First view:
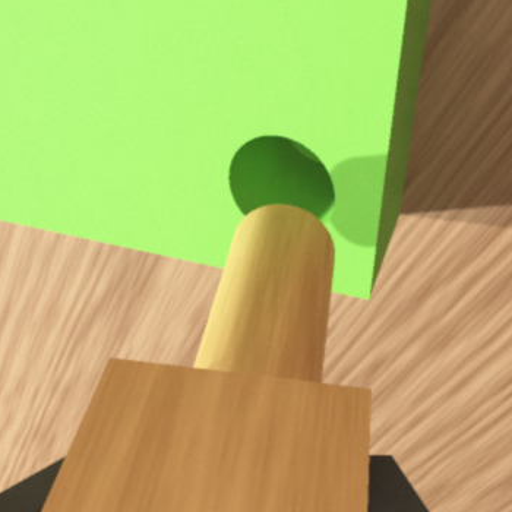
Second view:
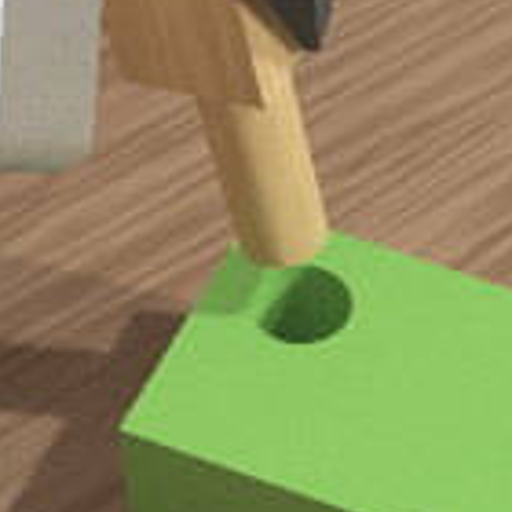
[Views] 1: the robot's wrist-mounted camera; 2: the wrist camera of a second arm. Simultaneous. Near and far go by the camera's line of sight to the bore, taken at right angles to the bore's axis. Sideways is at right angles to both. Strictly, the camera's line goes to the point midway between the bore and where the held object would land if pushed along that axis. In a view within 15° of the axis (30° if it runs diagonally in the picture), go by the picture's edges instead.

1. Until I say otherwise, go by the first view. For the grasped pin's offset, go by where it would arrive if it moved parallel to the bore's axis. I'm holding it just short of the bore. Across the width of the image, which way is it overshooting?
To the right.
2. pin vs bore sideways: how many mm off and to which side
3.9 mm, right
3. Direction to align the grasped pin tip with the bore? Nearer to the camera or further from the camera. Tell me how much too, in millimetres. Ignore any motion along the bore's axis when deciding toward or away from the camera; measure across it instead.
nearer, 0.5 mm
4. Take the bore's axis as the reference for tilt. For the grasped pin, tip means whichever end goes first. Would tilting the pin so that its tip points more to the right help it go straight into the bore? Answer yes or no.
yes
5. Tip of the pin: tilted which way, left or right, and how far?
9° to the left
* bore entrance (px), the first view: (281, 189)
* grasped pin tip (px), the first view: (284, 251)
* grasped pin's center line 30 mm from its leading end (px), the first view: (246, 439)
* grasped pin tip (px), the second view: (283, 235)
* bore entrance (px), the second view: (301, 304)
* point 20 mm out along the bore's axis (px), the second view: (298, 198)
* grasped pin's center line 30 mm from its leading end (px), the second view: (234, 57)
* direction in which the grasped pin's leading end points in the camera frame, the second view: [0.16, 0.63, 0.76]
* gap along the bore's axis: 9.6 mm
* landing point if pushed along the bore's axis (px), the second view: (284, 284)
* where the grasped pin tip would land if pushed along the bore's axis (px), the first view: (306, 210)
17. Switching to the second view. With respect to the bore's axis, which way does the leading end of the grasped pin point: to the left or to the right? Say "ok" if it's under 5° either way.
right
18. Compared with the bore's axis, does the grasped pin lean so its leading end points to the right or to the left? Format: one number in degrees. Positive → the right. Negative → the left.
10
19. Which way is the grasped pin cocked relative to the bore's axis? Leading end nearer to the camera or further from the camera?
nearer
